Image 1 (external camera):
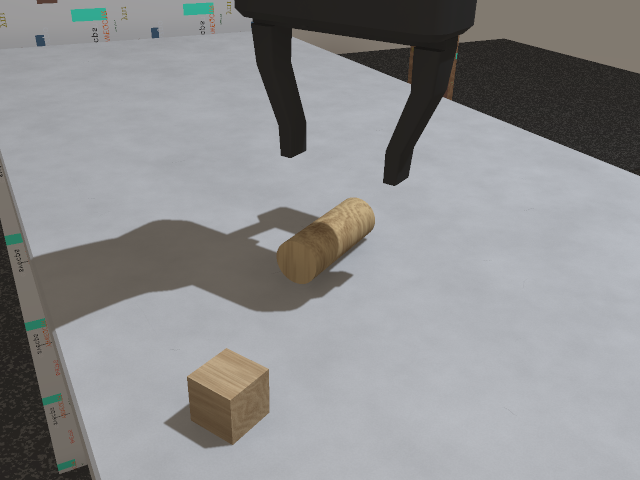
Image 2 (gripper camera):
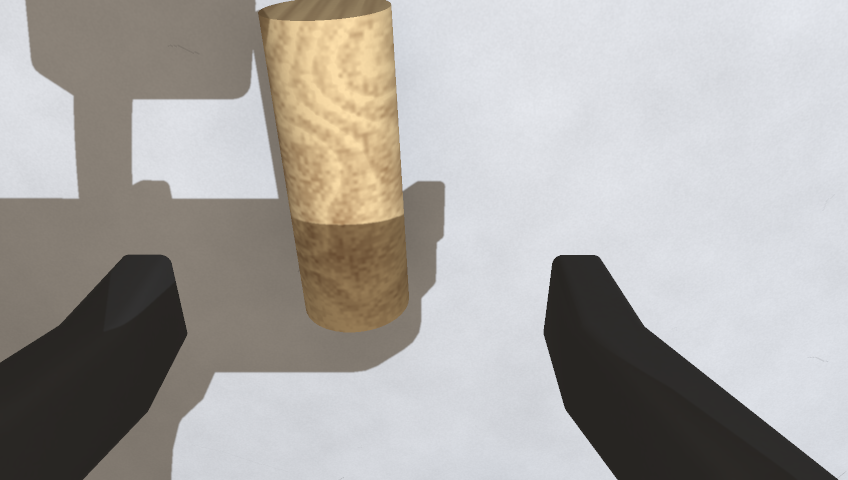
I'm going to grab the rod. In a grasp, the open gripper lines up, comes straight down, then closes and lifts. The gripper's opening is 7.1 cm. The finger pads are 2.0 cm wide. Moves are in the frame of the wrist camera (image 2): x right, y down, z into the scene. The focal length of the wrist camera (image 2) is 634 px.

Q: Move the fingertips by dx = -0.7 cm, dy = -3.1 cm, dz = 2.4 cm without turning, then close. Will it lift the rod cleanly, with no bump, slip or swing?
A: No.

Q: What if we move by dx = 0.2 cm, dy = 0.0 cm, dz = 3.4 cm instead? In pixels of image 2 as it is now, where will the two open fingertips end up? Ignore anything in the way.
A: [239, 285] and [526, 285]

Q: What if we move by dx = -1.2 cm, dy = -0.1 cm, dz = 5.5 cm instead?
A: [212, 275] and [467, 275]

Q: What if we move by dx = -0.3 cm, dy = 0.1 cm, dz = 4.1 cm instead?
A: [231, 287] and [506, 287]
